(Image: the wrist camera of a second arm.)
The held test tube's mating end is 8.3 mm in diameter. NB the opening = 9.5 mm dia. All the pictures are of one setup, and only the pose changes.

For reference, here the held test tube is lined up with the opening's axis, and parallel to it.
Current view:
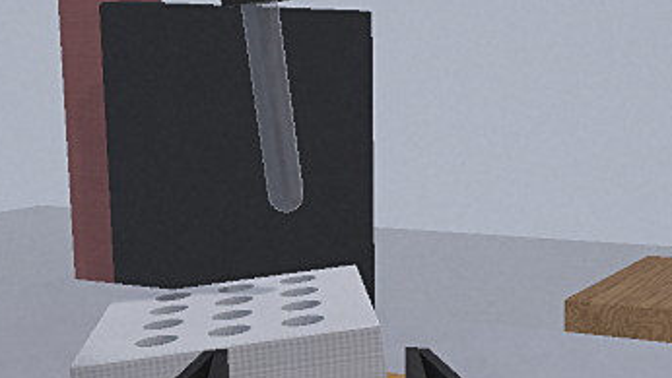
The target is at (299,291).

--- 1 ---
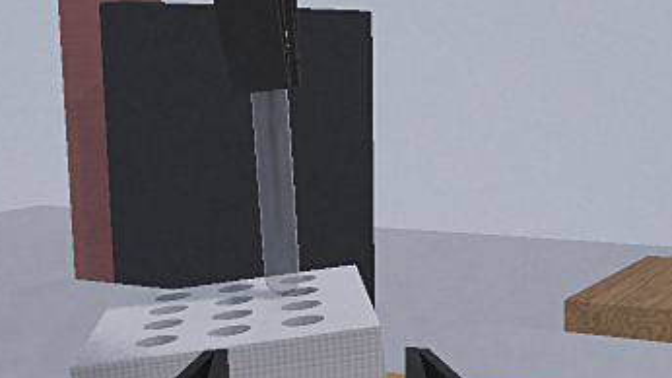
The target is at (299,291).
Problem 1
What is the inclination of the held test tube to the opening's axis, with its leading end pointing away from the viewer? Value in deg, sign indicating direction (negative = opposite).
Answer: 1
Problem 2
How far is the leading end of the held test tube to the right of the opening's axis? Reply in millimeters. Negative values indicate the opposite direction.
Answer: -3.8
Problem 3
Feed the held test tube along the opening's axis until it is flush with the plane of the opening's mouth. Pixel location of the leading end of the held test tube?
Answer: (283,295)

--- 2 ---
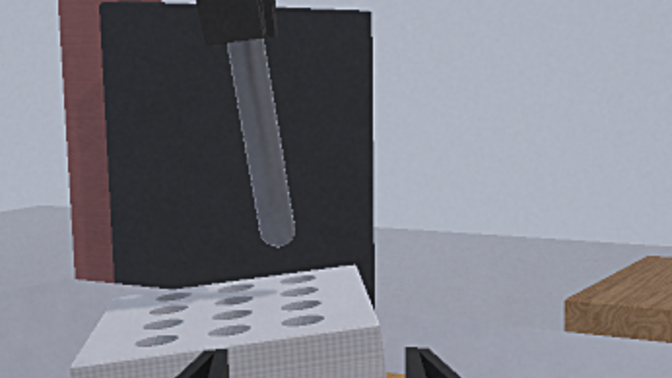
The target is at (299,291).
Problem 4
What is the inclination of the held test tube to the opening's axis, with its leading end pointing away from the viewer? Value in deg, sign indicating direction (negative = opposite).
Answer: 6
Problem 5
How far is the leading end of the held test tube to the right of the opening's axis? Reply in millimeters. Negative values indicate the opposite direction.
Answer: -3.0
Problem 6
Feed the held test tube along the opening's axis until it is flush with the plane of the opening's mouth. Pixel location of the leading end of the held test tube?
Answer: (286,294)

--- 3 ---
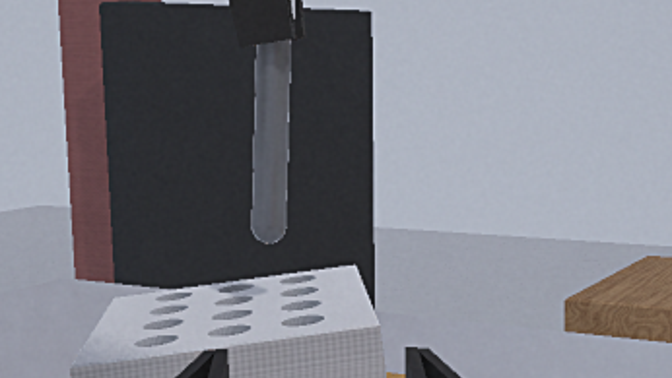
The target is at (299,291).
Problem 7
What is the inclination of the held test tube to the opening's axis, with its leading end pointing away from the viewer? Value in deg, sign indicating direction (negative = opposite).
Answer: -14
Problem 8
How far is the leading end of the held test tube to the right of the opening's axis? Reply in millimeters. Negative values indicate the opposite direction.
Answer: -5.7
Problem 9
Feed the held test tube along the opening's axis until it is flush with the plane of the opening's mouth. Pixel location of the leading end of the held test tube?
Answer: (275,294)

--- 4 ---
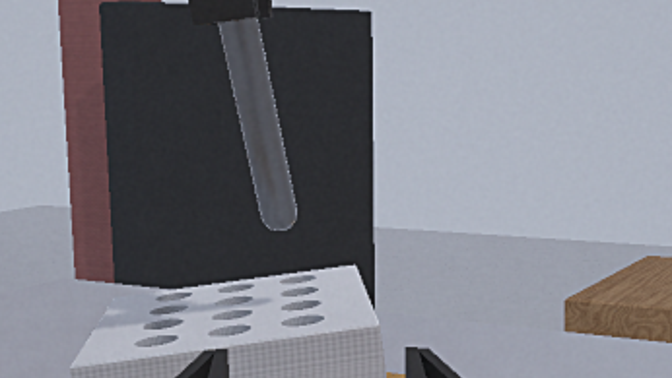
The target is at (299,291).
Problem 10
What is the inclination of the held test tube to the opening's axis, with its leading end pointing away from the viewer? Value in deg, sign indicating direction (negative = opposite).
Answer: 14
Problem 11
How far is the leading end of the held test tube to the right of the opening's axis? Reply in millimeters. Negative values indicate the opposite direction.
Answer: -1.9
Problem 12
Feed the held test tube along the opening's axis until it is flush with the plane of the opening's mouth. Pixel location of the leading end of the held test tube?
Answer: (292,302)

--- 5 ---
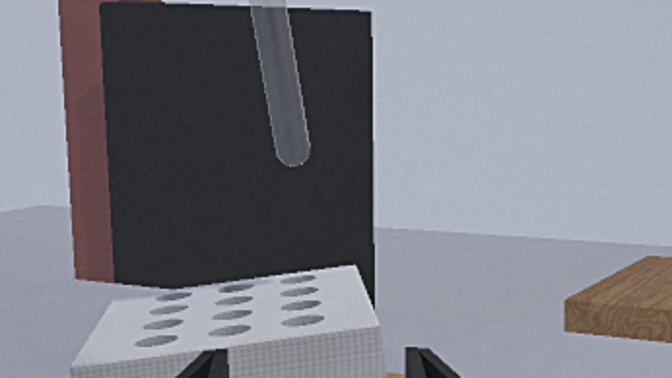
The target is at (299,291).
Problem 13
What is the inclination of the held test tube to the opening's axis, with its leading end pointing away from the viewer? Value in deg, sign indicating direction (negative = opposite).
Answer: 9
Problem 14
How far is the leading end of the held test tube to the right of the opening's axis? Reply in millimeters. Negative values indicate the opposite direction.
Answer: 3.3
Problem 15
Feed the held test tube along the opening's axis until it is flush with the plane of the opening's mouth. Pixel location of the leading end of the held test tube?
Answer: (311,283)

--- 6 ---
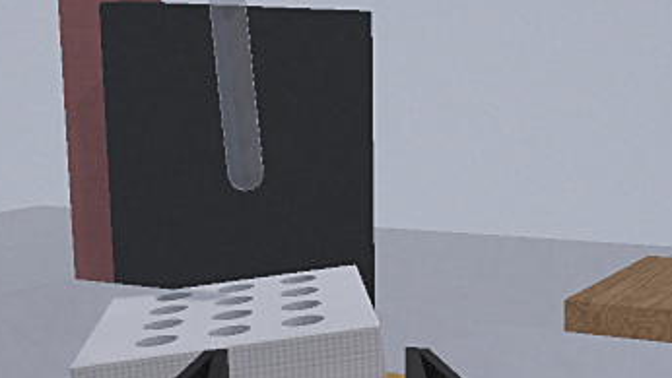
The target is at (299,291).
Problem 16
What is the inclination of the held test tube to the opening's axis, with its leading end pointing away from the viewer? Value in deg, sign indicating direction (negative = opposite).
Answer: -7
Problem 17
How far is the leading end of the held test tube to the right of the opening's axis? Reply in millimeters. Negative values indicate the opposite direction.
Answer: -8.8
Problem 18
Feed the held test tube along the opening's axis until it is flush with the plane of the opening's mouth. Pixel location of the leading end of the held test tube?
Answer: (263,298)

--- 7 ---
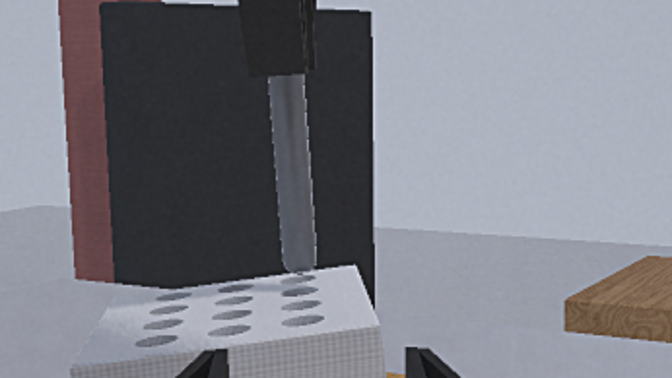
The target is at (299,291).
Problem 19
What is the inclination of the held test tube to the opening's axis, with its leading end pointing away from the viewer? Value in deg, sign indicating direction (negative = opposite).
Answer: 3
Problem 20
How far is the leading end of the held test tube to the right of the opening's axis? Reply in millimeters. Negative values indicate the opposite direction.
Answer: 1.0
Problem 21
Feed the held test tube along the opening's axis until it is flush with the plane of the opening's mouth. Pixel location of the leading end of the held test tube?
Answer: (302,288)
